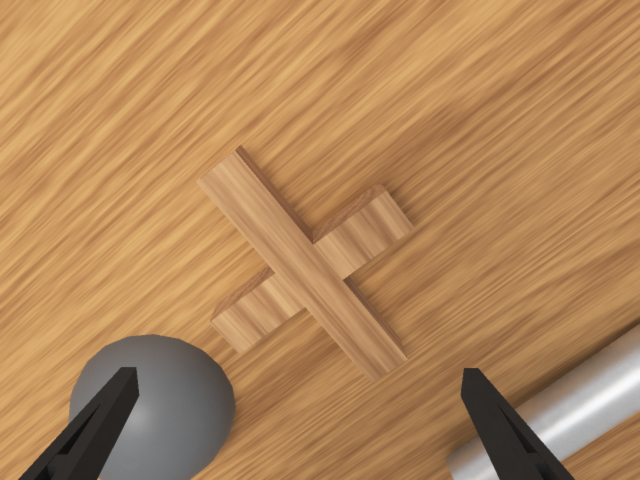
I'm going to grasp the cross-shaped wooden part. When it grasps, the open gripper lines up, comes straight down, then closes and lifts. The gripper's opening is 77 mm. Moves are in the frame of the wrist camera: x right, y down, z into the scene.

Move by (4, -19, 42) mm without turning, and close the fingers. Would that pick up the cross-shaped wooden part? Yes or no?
No
